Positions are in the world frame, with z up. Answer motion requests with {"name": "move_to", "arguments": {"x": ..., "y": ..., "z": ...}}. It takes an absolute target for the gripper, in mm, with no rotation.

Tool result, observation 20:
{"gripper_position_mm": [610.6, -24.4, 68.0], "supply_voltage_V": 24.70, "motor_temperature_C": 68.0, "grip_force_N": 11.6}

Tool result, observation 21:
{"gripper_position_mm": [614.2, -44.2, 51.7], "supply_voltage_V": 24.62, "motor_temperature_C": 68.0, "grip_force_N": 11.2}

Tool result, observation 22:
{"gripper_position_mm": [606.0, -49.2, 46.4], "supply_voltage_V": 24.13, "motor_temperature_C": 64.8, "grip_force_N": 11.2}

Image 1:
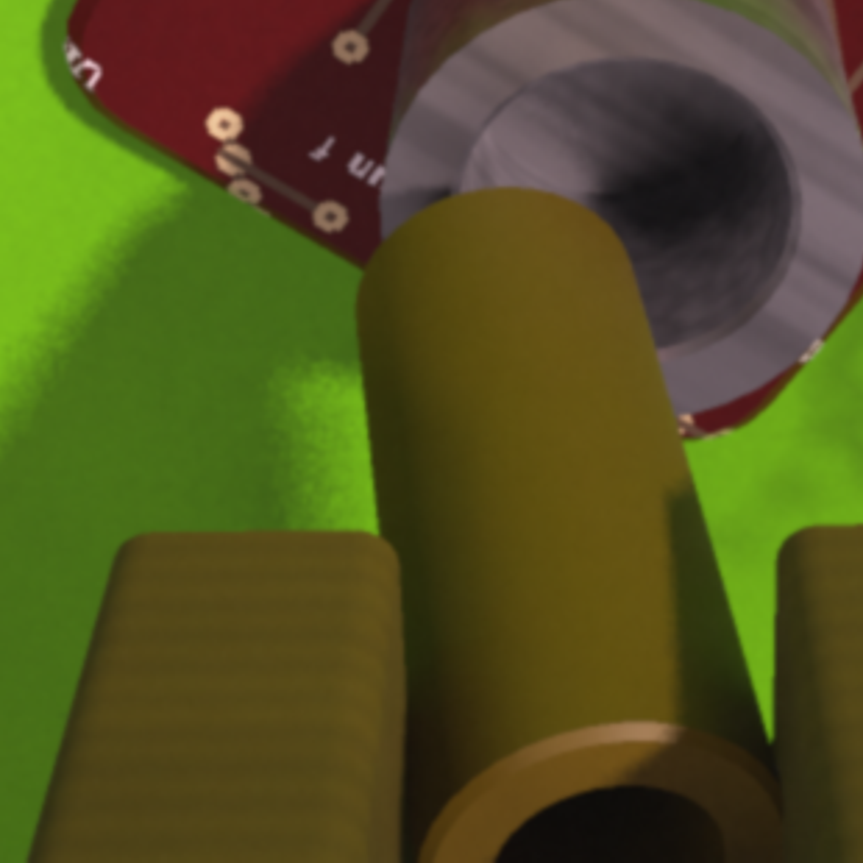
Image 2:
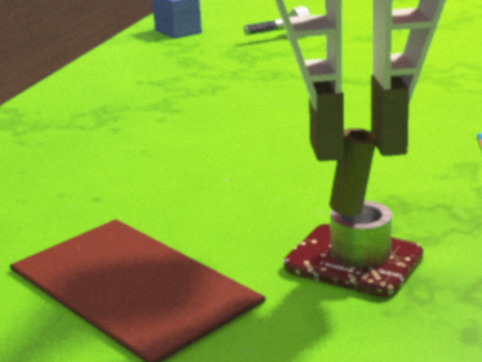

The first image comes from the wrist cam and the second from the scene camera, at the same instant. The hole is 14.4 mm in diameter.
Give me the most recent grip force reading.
11.2 N
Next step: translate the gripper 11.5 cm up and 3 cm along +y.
{"name": "move_to", "arguments": {"x": 606.0, "y": -19.2, "z": 161.4}}
